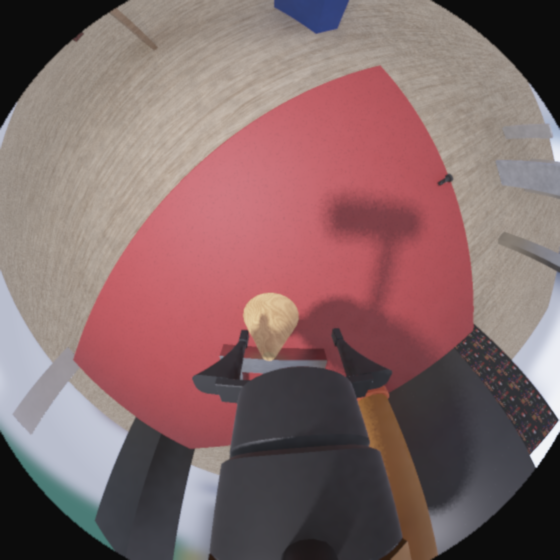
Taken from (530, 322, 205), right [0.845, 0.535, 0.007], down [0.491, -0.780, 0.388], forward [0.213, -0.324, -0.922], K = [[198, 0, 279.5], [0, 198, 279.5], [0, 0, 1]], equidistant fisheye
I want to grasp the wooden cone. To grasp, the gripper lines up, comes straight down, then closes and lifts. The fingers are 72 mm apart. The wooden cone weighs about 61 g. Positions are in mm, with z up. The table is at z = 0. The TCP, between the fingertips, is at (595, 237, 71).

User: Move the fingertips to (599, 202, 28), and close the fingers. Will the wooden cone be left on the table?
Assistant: No

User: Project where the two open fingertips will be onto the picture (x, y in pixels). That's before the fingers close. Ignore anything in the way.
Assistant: (242, 332) and (305, 332)

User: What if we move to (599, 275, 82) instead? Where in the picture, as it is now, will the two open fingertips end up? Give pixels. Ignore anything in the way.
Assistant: (275, 310) and (367, 308)

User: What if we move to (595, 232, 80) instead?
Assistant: (244, 344) and (330, 343)

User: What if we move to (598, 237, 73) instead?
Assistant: (251, 336) and (334, 335)

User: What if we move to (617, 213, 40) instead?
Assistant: (259, 339) and (325, 338)
